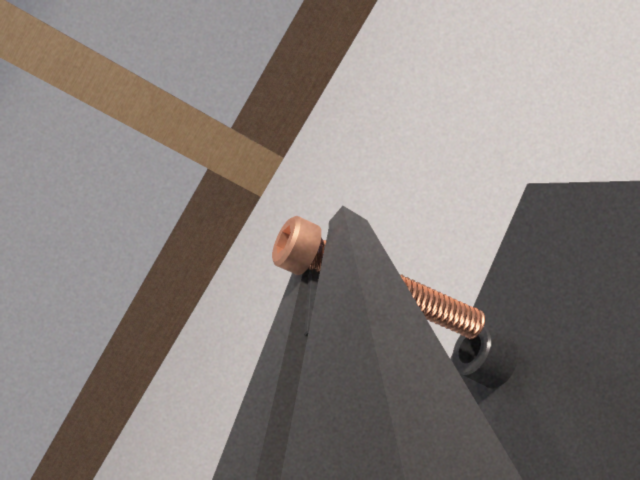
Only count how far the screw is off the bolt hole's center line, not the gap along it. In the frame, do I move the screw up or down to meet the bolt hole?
down

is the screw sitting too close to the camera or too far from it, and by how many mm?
too close to the camera, 3.8 mm

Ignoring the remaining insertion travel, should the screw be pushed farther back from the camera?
Yes.

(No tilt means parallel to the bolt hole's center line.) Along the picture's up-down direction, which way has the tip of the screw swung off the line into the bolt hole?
Upward

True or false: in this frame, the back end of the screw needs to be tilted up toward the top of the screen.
True

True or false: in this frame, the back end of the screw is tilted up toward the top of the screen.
False
